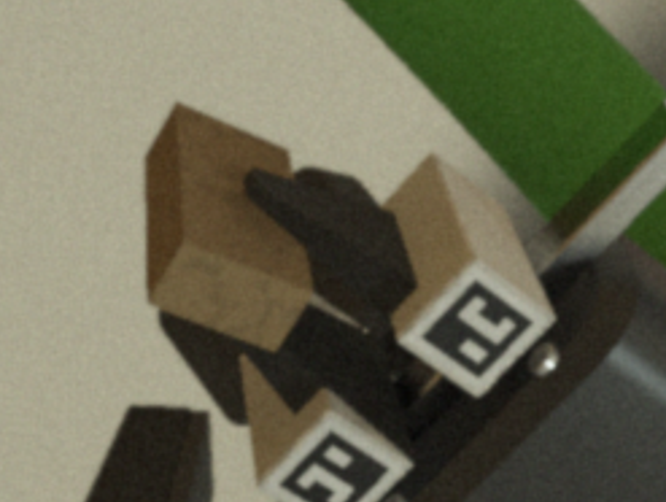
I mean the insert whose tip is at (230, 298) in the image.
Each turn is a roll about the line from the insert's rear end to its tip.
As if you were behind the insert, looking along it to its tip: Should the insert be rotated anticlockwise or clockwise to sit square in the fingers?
Anticlockwise

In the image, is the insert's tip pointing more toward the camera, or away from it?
Toward

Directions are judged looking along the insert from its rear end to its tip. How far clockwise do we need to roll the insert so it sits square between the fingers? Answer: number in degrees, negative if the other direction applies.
-12.4
